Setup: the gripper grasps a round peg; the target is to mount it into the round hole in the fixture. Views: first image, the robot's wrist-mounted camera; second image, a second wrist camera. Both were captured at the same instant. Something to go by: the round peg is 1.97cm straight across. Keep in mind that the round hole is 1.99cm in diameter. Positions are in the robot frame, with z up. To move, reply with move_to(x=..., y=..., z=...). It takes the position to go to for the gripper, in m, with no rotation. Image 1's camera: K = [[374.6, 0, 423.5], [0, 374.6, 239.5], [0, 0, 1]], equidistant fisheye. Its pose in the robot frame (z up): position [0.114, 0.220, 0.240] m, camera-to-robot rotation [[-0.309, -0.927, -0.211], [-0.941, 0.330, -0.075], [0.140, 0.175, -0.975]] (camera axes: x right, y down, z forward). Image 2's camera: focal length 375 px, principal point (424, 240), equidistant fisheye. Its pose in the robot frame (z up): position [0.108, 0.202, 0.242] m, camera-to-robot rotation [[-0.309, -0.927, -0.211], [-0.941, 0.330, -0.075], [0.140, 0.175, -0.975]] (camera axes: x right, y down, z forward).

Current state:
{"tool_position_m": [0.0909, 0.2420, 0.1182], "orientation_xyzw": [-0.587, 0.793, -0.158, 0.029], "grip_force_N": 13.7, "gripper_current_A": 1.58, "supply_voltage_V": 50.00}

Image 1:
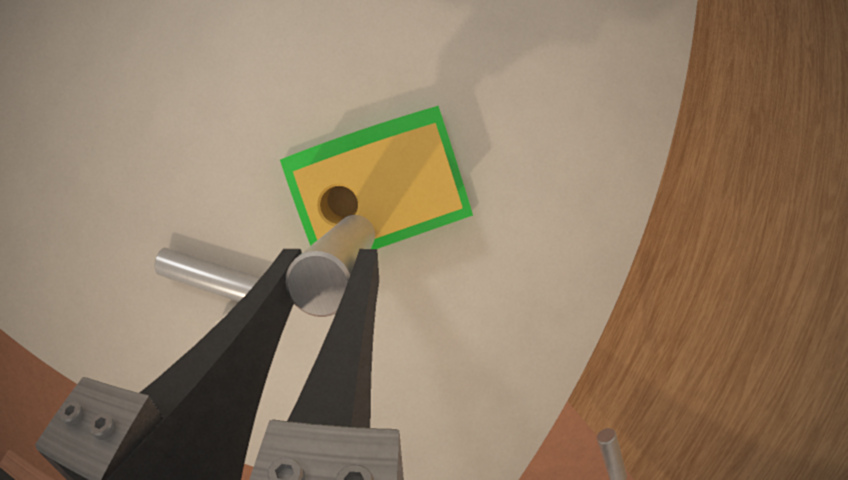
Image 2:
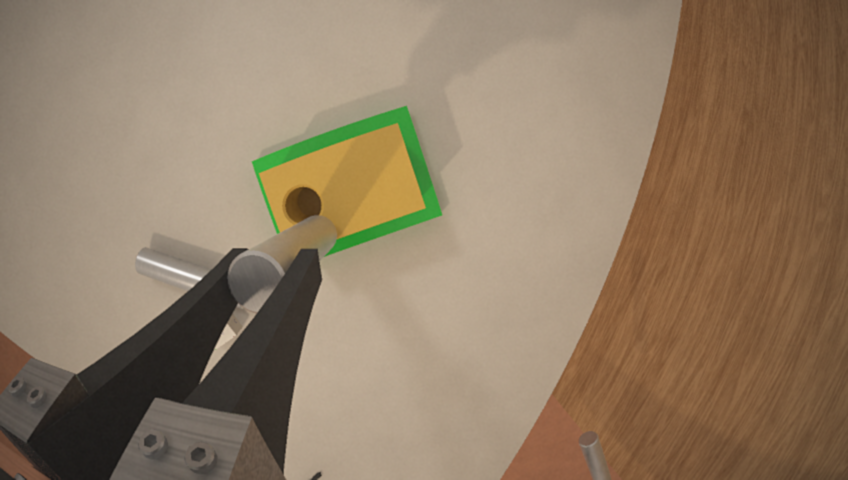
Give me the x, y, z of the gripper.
[0.0909, 0.2420, 0.1182]
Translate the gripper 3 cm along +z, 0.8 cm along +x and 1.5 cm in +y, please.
move_to(x=0.0989, y=0.2570, z=0.1482)
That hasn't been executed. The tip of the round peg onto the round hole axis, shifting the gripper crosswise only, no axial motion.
move_to(x=0.1072, y=0.2457, z=0.1182)
